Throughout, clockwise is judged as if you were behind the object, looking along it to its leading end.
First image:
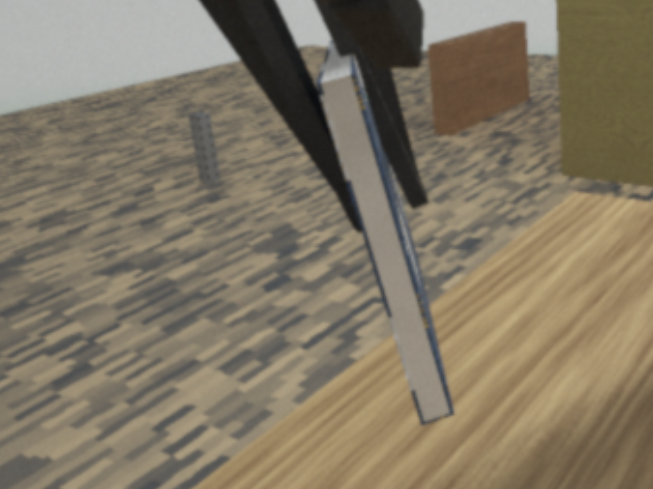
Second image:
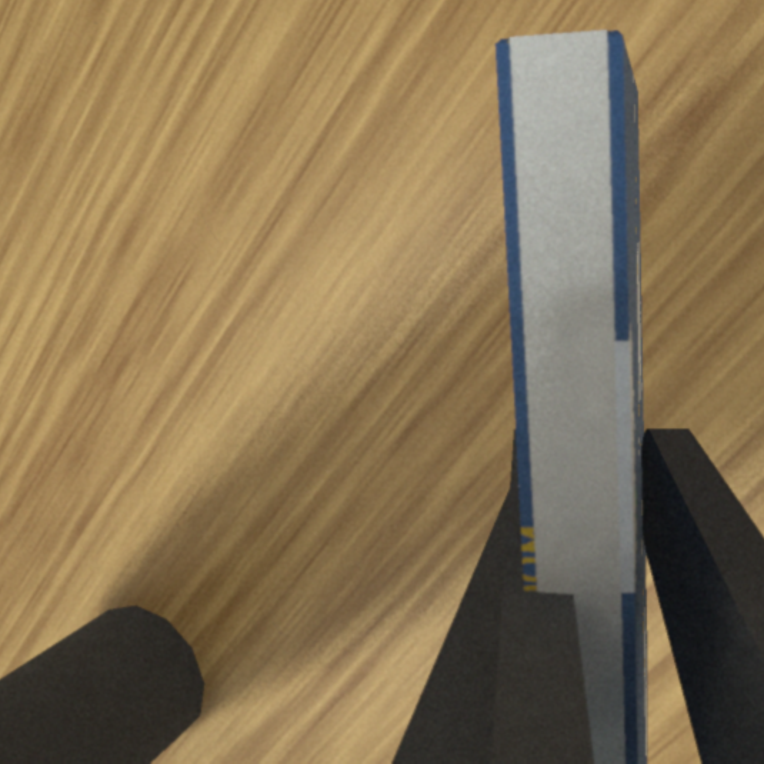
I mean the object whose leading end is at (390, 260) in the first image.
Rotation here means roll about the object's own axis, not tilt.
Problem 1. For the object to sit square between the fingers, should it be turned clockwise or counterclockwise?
clockwise
